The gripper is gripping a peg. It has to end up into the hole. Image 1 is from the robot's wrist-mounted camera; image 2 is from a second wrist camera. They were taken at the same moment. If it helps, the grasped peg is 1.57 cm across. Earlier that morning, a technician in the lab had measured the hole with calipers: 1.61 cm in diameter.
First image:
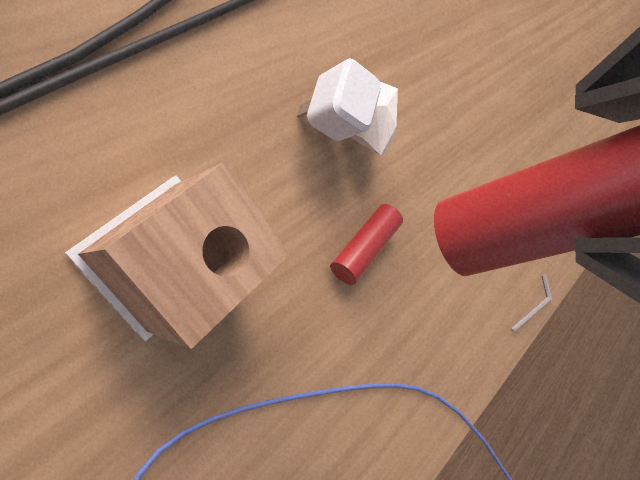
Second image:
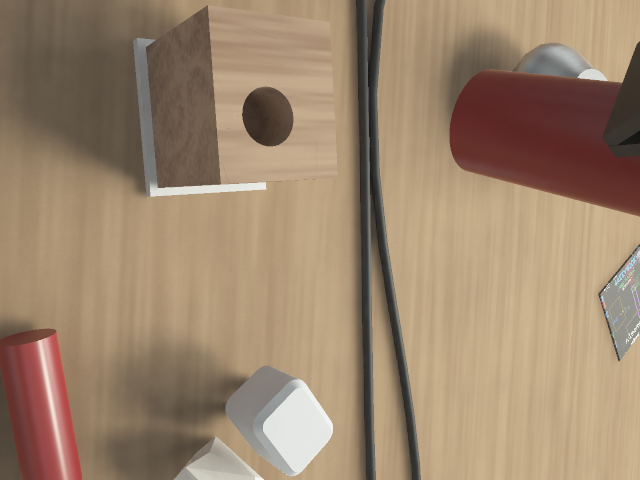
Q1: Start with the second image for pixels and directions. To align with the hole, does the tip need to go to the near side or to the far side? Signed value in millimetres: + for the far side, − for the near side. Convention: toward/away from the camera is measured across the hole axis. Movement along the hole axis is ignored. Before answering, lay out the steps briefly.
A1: The second image: tip at (482, 122), hole at (268, 116)
The first image: tip at (456, 237), hole at (226, 251)
Let g be the gap along the axis, d the offset away from the second image's camera, and s the offset downward in the second image
s ≈ 9.0 mm
In the second image it looks 31.8 mm out along the axis: 0.52 g + 0.85 d - 0.05 s = 31.8
In the first image it looks 44.2 mm out along the axis: 0.41 g - 0.63 d + 0.65 s = 44.2
Solving: g = 78.3 mm, d = -9.9 mm
Answer: 9.9

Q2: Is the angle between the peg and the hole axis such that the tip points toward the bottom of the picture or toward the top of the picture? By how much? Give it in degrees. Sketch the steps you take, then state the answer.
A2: Tip at (482, 122)
10 mm back along its center line: (540, 132)
If it were straight, that would be at (539, 113)
The difference has a component of 19.2 px toward the bottom of the picture
At about 7.14 px/mm, that's 19.2 / 7.14 = 2.7 mm
Its tail end leans asin(2.7 / 10) = 16° that way, so its tip points toward the top of the picture
Answer: Up, 16°

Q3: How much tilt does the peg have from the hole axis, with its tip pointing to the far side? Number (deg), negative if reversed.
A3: -2

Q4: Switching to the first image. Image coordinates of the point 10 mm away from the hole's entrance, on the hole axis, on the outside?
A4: (240, 250)

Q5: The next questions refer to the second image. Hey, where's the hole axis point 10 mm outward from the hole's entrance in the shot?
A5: (288, 111)

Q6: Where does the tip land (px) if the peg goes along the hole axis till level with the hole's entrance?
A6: (245, 156)

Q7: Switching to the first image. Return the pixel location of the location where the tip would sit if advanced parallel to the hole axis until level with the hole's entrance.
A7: (263, 250)
